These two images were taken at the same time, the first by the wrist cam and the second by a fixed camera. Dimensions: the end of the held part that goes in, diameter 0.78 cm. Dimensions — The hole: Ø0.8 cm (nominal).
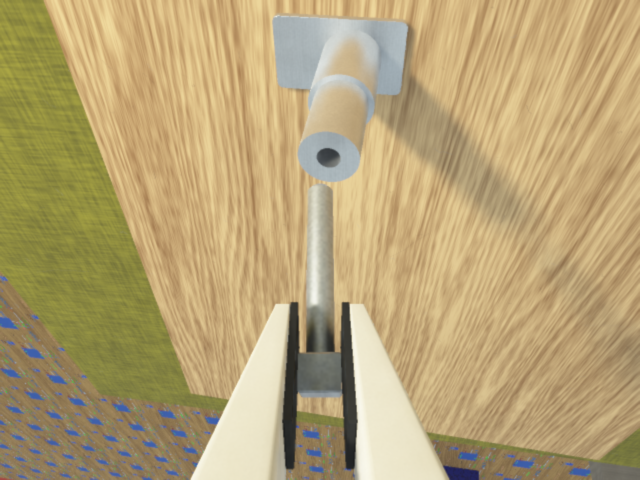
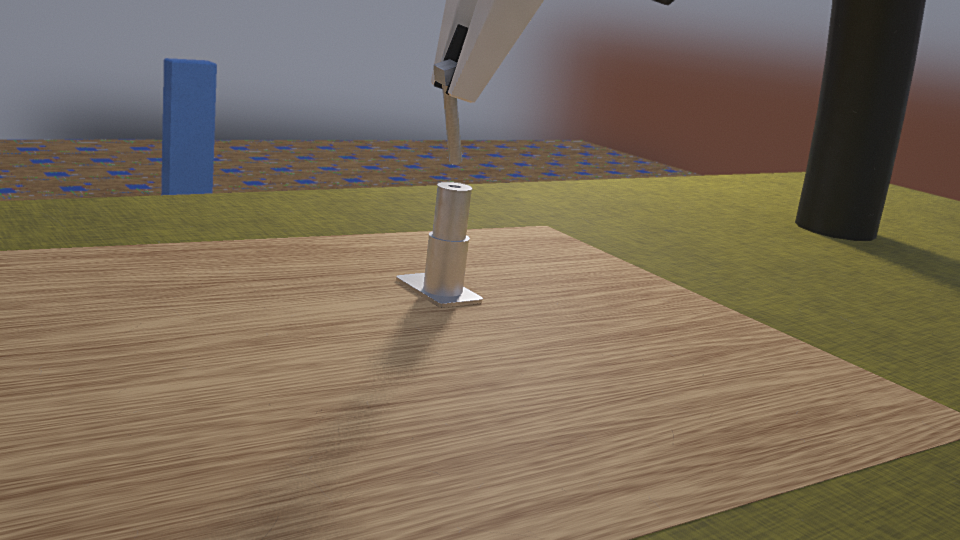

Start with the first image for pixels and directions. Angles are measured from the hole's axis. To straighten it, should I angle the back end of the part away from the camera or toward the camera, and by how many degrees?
Toward the camera, 17 degrees
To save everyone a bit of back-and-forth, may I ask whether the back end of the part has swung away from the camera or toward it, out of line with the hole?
Away
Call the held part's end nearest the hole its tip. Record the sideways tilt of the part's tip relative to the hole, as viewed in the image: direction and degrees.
Left, 12°
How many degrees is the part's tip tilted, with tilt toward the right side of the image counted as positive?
-12°
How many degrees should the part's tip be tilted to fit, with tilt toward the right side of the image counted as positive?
12°
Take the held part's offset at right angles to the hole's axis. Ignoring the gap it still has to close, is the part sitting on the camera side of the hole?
No
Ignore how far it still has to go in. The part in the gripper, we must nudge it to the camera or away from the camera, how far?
To the camera, 1 mm.
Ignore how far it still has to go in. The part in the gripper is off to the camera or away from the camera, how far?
Away from the camera, 1 mm.
